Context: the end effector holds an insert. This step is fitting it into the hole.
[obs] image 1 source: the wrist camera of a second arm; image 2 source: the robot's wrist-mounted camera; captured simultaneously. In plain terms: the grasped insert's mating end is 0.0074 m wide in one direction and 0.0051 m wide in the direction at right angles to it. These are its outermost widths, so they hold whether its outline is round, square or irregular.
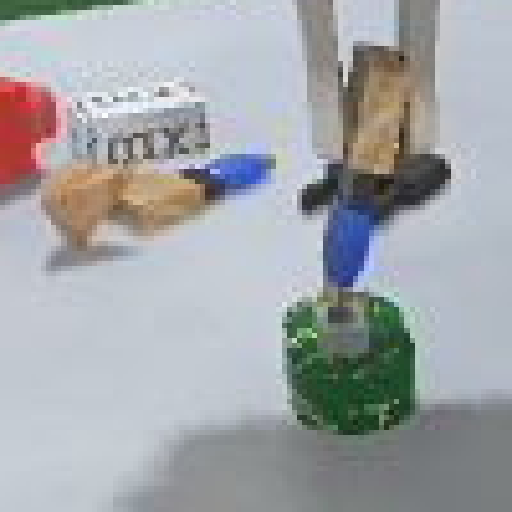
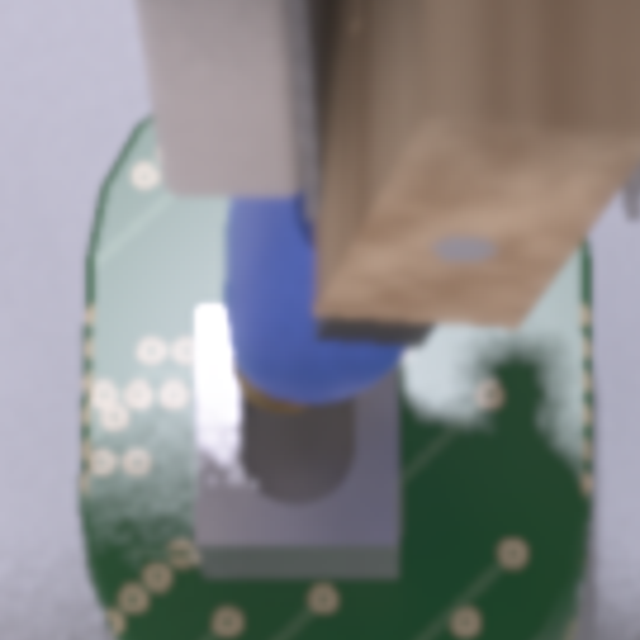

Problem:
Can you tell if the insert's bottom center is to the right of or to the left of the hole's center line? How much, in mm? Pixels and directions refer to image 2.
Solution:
0.2 mm left
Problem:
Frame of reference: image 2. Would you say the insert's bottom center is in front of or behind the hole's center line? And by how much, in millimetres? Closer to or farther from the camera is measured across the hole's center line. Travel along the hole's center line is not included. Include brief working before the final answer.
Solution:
Image 2: bottom at [280, 342], hole at [297, 425]
Image 1: bottom at [334, 299], hole at [340, 315]
Let g be the gap along the axis, d the offset away from image 2's camera, and s the offset to the right in image 2
s ≈ -0.2 mm
In image 2 it looks 4.1 mm out along the axis: 0.3 g + 0.96 d = 4.1
In image 1 it looks 3.3 mm out along the axis: 0.89 g + 0.44 d + 0.12 s = 3.3
Solving: g = 1.9 mm, d = 3.7 mm
So: 3.7 mm behind
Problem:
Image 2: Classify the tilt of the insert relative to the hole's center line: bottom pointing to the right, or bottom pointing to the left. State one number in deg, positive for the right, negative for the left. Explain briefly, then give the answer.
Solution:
Bottom at [280, 342]
30 mm back along its center line: [410, 102]
If it were straight, that would be at [240, 104]
The difference has a component of 167.8 px to the right
At about 25.1 px/mm, that's 167.8 / 25.1 = 6.7 mm
Its rear end leans asin(6.7 / 30) = 13° that way, so its bottom points to the left
So: -13
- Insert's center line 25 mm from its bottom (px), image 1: [357, 185]
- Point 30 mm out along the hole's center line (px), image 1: [334, 176]
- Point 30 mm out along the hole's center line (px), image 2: [261, 206]
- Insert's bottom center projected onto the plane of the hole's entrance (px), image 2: [282, 354]
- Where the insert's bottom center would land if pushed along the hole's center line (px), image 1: [334, 307]
